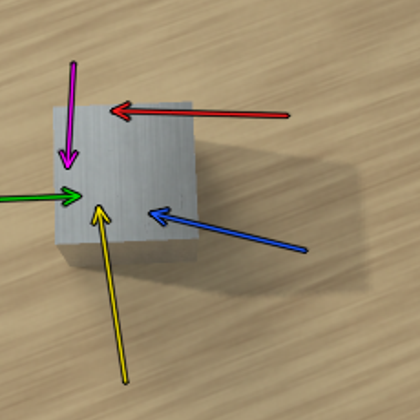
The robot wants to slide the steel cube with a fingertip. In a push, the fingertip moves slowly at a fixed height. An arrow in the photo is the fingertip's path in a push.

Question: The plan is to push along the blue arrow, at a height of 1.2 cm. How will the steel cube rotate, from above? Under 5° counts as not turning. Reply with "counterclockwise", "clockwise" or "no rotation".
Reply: clockwise
